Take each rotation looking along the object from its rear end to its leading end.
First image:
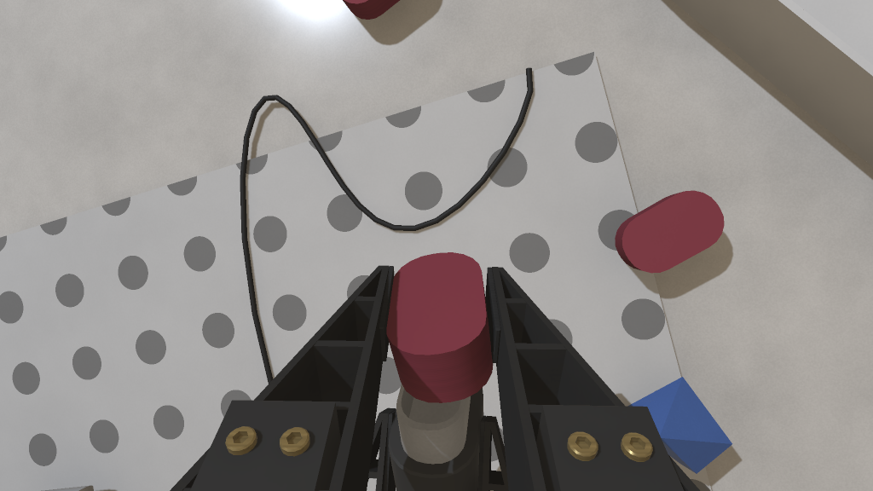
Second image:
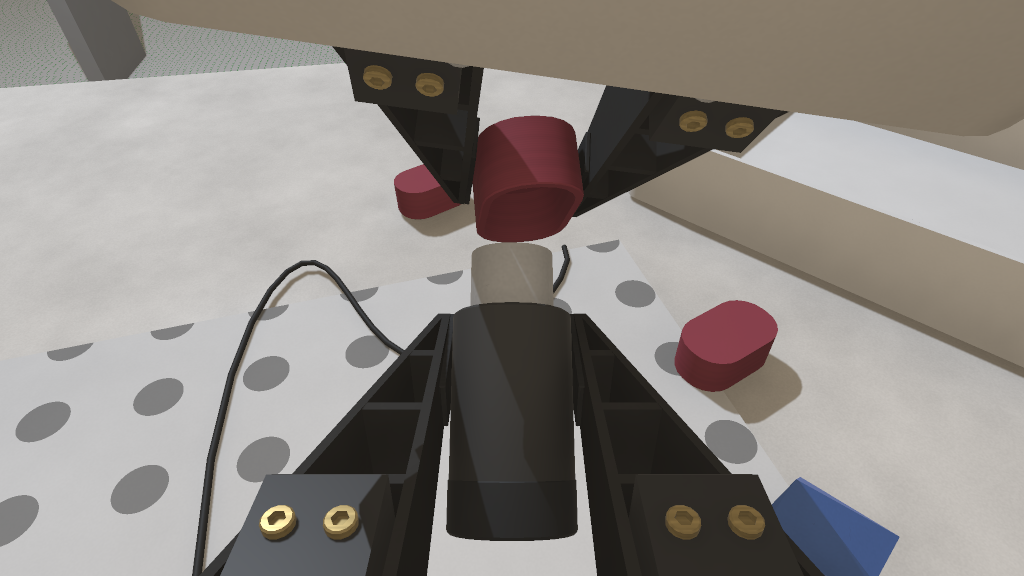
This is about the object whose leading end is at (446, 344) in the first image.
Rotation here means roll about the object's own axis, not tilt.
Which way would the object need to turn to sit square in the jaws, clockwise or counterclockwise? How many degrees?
0 degrees

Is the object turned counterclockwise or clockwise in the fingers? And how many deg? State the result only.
0 degrees
